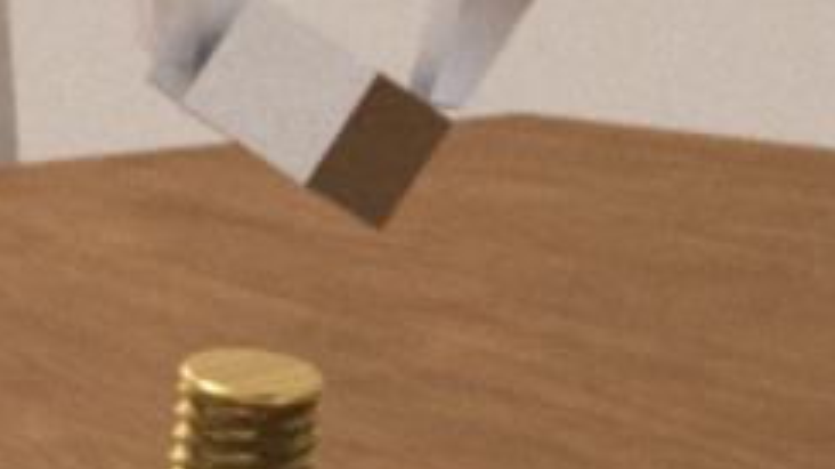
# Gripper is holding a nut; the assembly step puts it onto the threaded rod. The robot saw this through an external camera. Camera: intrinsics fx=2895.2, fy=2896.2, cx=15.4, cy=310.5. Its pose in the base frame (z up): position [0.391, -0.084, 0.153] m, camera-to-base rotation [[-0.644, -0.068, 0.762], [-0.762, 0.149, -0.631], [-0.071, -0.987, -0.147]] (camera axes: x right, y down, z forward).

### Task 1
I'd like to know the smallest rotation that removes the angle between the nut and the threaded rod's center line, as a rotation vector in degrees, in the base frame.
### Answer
[-27, 12, -6]
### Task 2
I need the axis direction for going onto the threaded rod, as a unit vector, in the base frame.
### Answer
[0.22, 0.00, -0.98]
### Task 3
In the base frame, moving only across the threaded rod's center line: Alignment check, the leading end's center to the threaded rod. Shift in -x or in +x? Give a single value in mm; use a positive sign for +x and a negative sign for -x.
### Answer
+2.8
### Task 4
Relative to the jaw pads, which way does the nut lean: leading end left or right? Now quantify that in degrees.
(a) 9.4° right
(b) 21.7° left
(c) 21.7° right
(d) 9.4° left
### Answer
b
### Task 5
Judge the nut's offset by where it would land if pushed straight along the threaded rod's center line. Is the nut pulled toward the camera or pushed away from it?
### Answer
pulled
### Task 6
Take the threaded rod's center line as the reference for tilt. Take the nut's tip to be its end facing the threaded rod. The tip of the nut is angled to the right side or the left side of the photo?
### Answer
It is angled to the left side.
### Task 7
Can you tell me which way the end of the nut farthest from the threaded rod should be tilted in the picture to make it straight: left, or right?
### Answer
Left
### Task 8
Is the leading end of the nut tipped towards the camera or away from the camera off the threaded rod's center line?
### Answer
towards
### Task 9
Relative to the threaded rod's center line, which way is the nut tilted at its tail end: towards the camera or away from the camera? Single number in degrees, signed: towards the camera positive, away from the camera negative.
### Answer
-13.0
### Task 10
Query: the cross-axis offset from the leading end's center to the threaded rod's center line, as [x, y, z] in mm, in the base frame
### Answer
[2.8, -5.9, 0.6]
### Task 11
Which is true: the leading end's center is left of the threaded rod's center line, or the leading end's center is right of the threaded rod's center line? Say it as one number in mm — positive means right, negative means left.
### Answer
-2.0
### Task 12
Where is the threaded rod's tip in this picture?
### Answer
x=253, y=371
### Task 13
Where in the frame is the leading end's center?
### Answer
x=260, y=155
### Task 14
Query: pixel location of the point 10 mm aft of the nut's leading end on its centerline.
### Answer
x=303, y=90
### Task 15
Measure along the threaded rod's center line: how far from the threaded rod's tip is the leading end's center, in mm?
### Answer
31.6 mm
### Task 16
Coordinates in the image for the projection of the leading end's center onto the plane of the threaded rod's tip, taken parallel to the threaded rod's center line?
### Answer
x=237, y=384
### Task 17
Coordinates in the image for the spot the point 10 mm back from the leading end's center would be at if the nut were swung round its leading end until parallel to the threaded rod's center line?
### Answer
x=268, y=79
